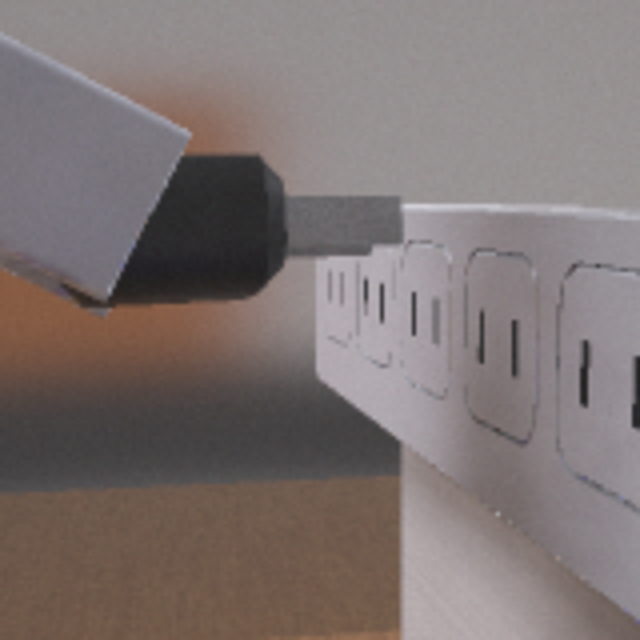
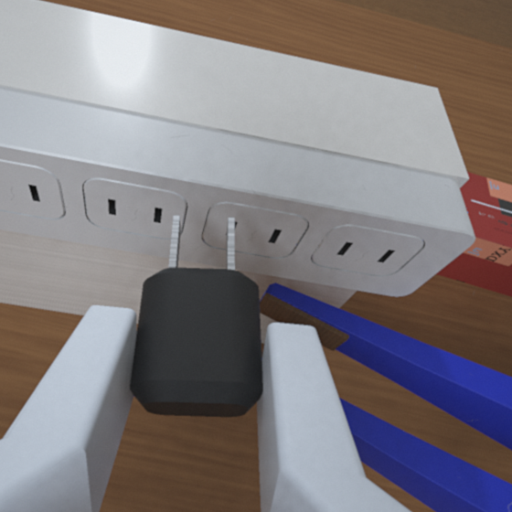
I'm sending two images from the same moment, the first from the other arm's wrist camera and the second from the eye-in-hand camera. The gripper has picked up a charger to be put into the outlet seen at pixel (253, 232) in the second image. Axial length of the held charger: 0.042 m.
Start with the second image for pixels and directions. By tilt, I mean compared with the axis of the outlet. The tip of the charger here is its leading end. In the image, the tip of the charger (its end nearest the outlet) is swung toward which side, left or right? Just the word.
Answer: left
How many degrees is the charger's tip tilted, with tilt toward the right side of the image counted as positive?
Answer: -4°
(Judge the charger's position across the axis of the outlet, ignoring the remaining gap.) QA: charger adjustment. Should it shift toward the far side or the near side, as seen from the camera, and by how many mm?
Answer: Far side, 16.2 mm
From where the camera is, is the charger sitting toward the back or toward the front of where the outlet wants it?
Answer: front
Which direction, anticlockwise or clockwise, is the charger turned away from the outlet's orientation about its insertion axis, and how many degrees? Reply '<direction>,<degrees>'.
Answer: anticlockwise,8
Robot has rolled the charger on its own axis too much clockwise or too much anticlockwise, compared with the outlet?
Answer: anticlockwise
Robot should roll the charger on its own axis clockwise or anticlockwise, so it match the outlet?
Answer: clockwise
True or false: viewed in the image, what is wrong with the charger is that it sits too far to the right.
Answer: False
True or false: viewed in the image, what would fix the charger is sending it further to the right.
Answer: True
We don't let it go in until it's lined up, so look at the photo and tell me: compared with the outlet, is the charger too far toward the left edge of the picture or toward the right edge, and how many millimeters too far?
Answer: Toward the left edge, 13.0 mm
